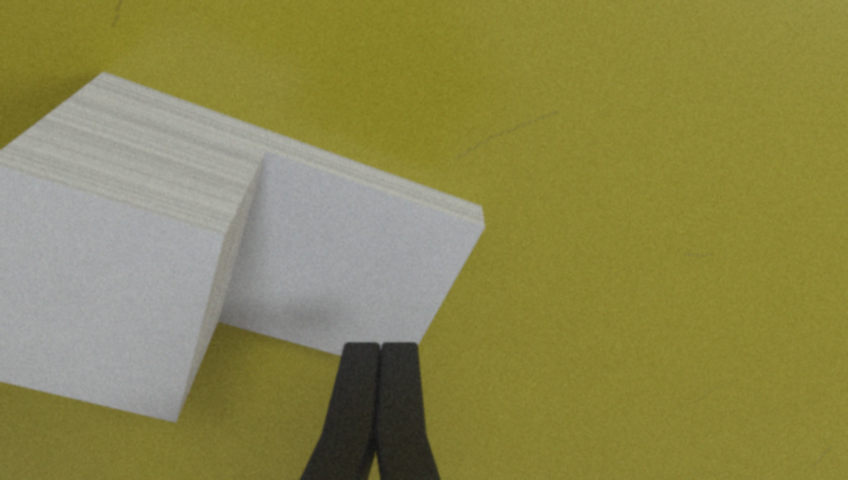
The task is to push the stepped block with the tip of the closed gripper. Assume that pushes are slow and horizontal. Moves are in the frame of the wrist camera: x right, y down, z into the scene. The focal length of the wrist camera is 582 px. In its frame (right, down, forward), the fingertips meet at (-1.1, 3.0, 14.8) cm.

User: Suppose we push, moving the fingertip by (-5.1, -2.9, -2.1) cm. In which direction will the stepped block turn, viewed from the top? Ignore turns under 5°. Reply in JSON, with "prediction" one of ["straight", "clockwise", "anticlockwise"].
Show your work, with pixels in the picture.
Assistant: The push goes from (381, 356) to (139, 243).
In the picture, it goes mostly left.
The center of mass is at (195, 253). Projected to the push's height, it's at (176, 289).
The push's line passes above the center of mass.
Pushing left, above the center of mass, turns it counterclockwise.
Answer: {"prediction": "anticlockwise"}
